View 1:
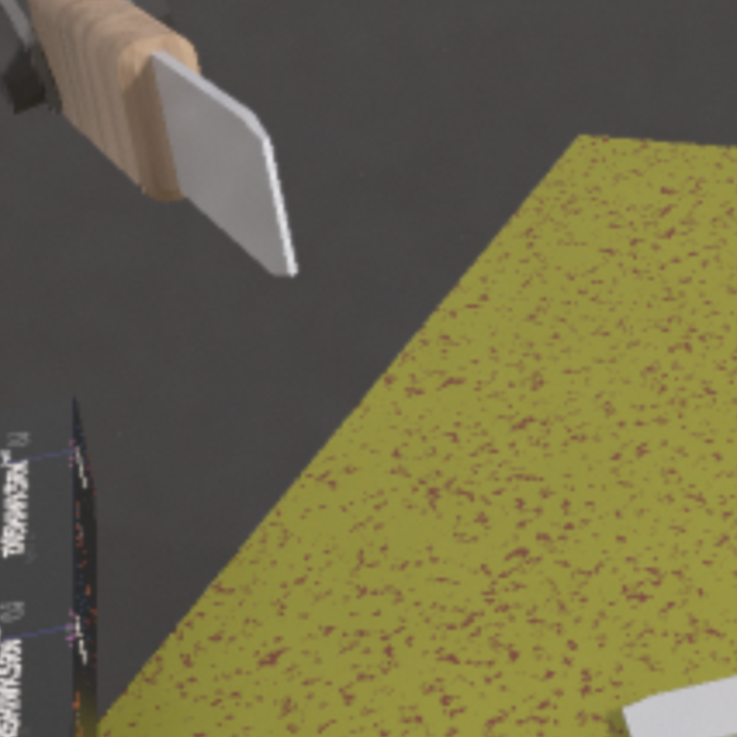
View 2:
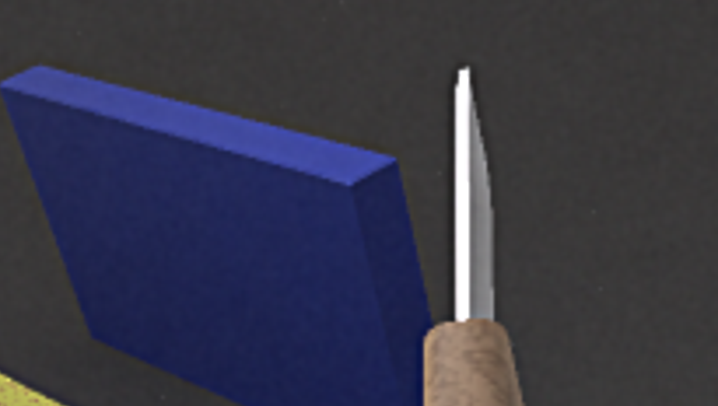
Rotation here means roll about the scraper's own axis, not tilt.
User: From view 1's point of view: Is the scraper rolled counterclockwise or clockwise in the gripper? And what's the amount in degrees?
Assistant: clockwise, 10 degrees
